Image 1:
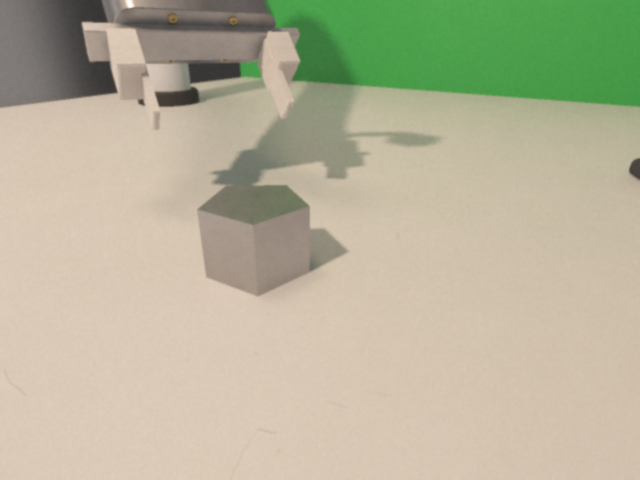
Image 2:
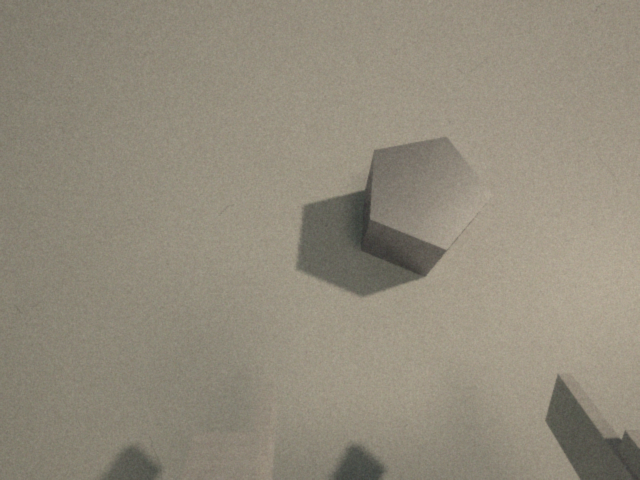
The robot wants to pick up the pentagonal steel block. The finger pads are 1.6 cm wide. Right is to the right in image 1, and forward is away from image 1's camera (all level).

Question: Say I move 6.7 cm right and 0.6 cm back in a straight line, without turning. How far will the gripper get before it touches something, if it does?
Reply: All the way
